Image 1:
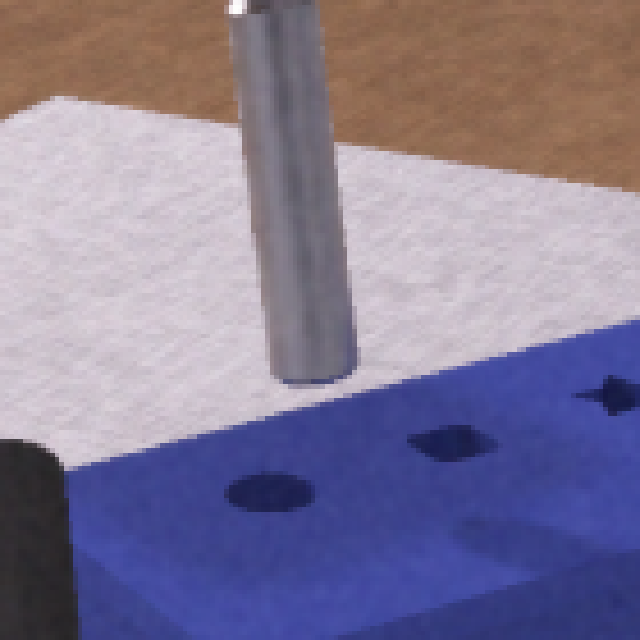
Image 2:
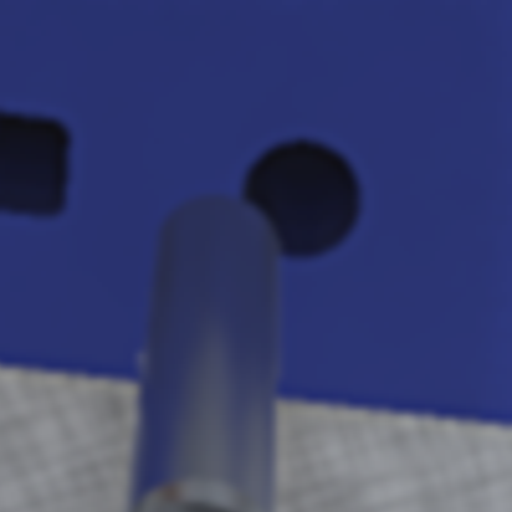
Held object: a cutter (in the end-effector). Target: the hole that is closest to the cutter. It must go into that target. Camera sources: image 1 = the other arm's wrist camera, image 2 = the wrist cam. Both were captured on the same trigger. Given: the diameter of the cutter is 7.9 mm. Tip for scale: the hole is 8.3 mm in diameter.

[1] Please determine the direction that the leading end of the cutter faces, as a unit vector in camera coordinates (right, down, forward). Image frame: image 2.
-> [-0.01, -0.63, 0.78]

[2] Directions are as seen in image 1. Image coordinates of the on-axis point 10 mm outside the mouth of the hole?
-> (267, 389)

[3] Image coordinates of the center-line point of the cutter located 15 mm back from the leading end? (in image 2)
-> (209, 363)

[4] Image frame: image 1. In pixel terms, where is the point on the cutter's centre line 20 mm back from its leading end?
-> (289, 157)

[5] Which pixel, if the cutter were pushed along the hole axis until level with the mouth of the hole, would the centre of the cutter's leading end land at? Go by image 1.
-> (318, 476)

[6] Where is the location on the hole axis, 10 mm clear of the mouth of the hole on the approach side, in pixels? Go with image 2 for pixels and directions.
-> (301, 248)

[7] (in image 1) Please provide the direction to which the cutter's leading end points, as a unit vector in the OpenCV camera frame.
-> [0.15, 0.96, 0.23]

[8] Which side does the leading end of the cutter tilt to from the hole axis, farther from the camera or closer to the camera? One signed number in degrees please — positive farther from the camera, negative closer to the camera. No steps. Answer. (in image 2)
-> -7

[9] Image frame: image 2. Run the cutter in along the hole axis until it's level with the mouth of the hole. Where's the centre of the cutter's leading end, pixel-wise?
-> (222, 199)

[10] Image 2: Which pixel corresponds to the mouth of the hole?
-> (301, 200)

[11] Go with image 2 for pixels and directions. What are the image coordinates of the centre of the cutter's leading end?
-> (217, 247)

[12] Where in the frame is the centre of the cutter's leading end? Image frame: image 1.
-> (315, 375)

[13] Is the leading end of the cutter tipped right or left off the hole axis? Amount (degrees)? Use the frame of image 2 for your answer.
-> 1° left

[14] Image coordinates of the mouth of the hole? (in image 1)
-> (271, 493)

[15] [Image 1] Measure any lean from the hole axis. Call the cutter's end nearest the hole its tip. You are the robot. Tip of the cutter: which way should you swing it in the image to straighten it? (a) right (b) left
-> b

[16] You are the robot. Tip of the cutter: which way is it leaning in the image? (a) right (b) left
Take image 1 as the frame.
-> a
